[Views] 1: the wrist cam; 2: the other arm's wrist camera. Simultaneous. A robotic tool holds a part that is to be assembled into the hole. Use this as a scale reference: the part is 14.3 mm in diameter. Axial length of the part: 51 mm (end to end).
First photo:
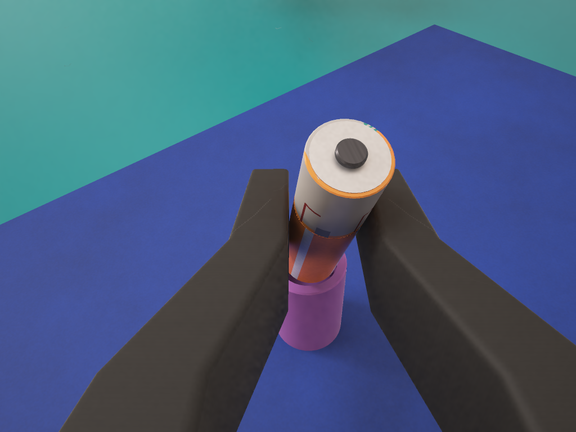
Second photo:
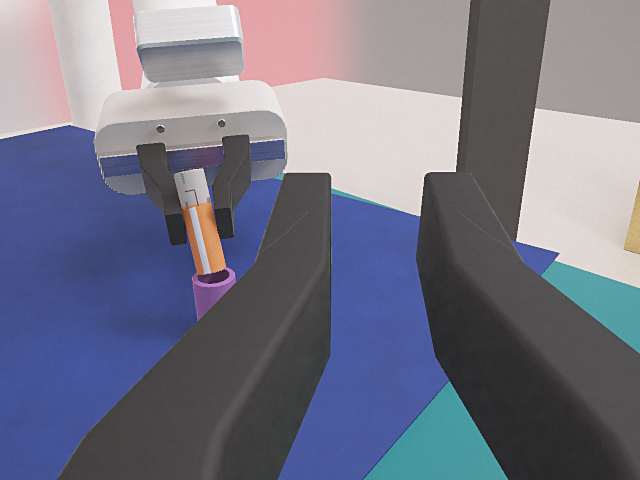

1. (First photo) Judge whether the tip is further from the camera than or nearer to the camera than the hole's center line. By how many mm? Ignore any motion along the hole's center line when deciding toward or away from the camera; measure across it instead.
0.5 mm nearer
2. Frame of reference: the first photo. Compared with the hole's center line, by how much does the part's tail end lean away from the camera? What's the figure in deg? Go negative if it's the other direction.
-19.4
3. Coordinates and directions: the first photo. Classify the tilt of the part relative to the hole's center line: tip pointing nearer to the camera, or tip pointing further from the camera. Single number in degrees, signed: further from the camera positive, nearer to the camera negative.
19.4
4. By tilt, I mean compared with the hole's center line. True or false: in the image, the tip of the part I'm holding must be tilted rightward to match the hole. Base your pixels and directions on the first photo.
True
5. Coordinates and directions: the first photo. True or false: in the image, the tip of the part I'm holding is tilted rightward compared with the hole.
False
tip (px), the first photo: (309, 256)
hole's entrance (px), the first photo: (307, 260)
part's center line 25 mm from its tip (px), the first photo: (324, 219)
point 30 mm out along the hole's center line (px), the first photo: (307, 176)
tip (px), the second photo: (212, 271)
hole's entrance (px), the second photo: (213, 275)
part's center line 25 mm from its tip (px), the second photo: (200, 221)
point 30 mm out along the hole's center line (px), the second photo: (206, 220)
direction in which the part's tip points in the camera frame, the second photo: [0.20, 0.97, 0.12]
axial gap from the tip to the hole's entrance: 2.4 mm
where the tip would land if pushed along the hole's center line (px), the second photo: (212, 275)
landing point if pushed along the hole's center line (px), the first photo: (309, 262)
